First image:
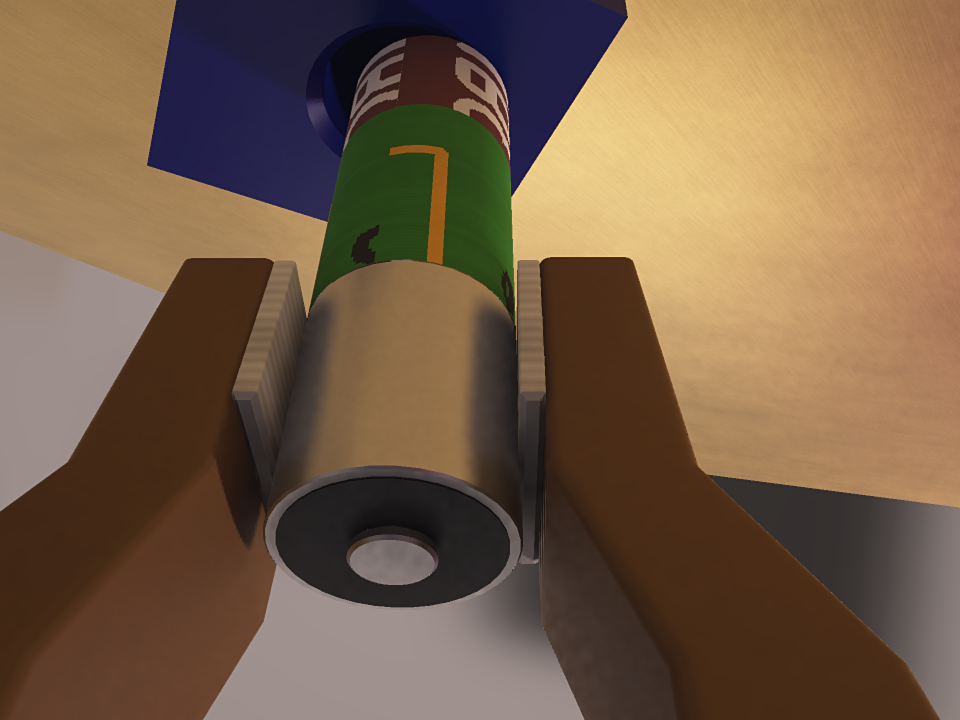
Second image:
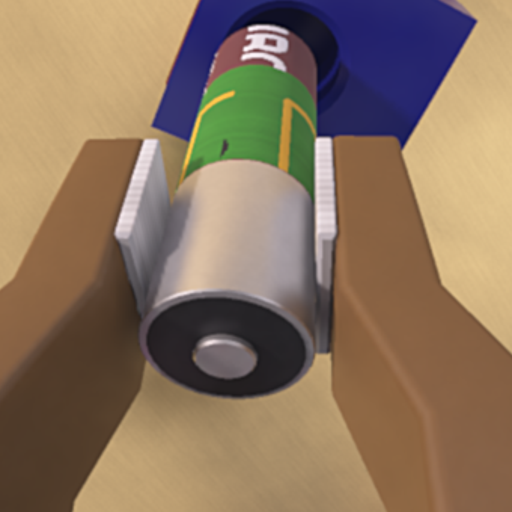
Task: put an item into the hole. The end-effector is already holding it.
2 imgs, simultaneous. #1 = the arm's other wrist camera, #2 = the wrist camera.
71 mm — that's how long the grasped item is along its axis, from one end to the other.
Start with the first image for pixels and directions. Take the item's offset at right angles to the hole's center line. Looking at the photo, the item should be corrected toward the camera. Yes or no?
No
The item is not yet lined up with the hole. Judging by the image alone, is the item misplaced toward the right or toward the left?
Toward the right
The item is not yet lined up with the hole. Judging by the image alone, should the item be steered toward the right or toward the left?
Toward the left
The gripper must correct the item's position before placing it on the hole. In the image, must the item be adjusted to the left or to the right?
To the left
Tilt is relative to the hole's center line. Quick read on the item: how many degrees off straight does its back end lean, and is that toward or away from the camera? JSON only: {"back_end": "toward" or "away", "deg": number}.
{"back_end": "toward", "deg": 8.4}
